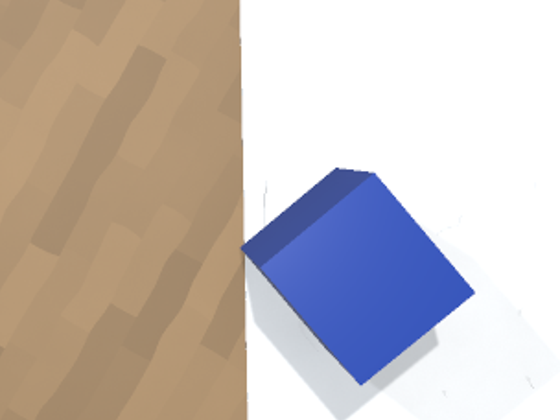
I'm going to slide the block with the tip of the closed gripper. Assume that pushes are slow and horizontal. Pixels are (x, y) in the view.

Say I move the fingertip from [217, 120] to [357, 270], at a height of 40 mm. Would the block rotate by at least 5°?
No
